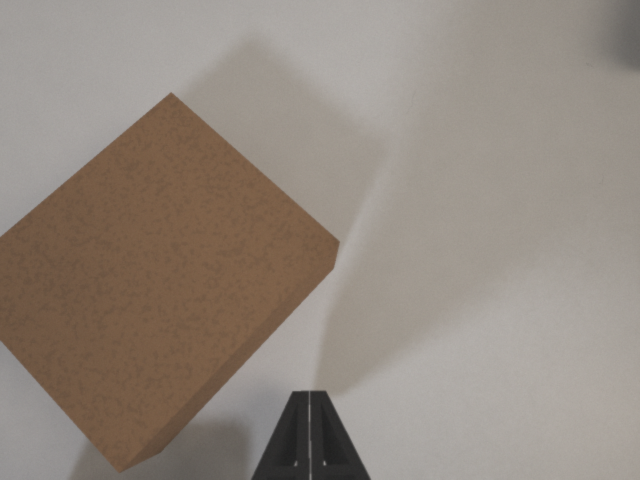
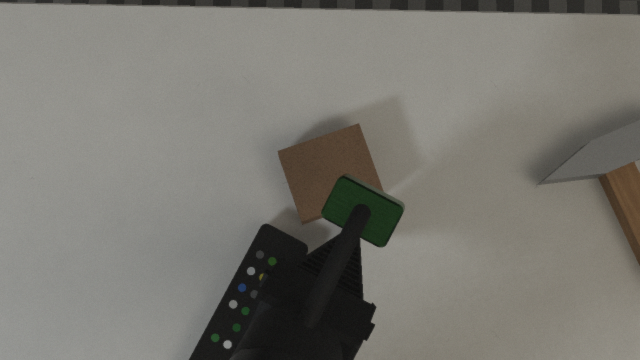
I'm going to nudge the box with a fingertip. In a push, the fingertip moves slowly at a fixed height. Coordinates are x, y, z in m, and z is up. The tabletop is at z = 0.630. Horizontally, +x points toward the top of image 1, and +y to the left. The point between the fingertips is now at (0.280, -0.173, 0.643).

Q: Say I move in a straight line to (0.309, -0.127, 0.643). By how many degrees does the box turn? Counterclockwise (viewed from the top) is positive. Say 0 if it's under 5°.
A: -16

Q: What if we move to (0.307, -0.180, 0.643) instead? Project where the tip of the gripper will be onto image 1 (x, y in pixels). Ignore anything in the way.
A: (334, 315)

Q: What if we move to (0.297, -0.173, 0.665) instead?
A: (310, 343)
